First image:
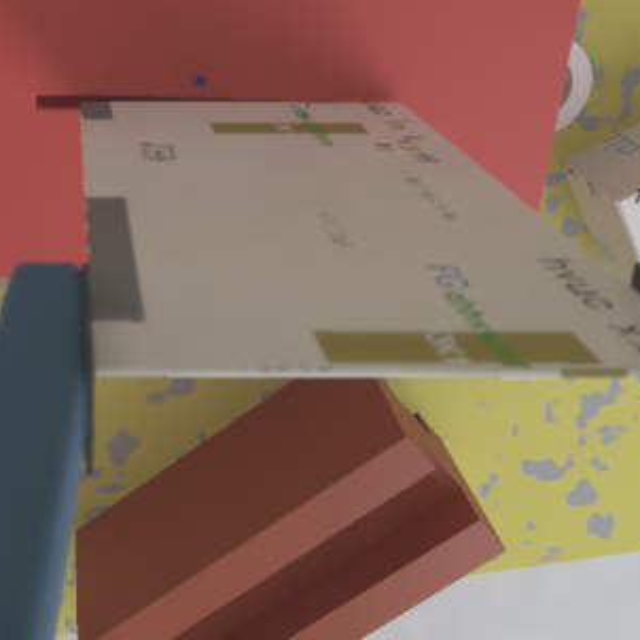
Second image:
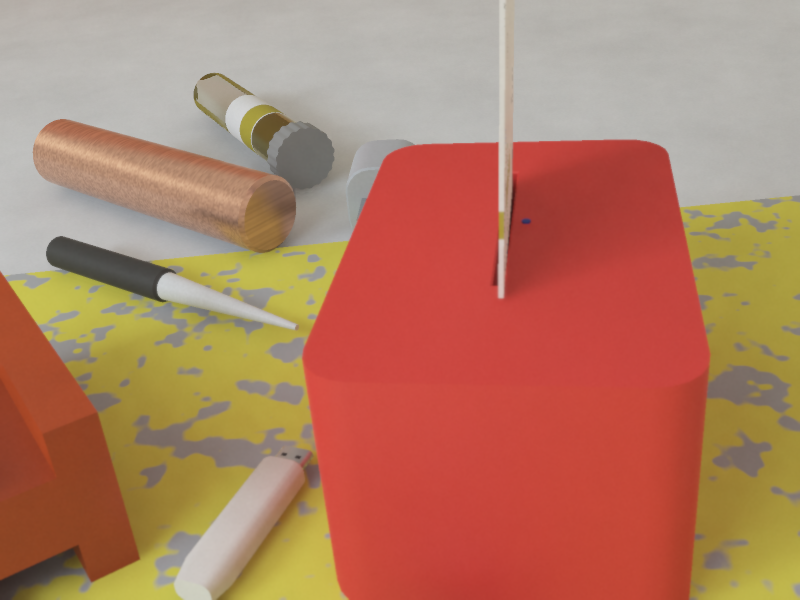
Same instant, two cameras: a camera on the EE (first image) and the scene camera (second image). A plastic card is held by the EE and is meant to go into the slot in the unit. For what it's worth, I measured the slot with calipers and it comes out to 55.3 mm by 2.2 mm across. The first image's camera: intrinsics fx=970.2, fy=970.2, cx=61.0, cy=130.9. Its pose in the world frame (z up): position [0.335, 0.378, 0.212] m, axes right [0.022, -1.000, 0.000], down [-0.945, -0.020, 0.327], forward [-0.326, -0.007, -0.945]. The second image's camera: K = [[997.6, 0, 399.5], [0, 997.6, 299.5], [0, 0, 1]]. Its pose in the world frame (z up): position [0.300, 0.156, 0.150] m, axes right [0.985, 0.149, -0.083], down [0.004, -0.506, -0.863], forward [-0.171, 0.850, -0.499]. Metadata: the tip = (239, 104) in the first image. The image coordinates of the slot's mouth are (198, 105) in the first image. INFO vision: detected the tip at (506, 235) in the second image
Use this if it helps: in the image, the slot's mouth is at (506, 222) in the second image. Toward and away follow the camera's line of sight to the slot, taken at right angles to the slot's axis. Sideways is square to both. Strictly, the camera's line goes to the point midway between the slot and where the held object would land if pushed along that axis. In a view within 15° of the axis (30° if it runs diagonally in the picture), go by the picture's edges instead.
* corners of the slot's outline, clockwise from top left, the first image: (36, 95), (360, 102), (359, 114), (36, 108)
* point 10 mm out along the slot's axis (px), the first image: (206, 124)
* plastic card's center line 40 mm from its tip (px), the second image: (507, 48)
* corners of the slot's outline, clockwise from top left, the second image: (508, 172), (517, 172), (503, 284), (492, 284)
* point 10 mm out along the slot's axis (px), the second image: (504, 180)
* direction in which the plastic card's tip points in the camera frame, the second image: [0.05, 0.87, 0.50]
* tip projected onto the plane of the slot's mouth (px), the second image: (506, 236)
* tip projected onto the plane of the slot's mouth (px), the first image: (239, 103)

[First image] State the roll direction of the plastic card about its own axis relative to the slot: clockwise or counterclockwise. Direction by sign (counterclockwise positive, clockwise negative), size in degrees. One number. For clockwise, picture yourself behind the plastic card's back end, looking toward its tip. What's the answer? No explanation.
1

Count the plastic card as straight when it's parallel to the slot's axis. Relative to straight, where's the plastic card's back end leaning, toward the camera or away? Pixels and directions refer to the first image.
It's leaning toward the camera.

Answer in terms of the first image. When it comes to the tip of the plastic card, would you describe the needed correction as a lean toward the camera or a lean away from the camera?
Toward
